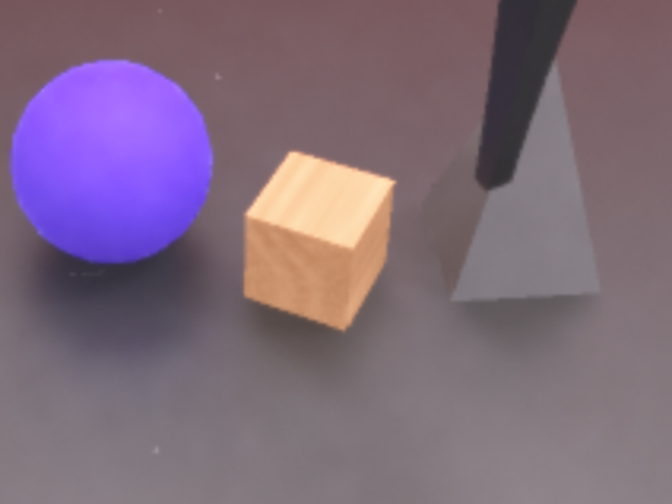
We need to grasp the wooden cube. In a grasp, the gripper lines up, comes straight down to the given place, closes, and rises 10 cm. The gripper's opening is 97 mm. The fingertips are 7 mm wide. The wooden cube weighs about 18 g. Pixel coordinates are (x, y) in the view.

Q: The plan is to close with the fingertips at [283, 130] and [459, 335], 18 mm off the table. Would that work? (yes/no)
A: no
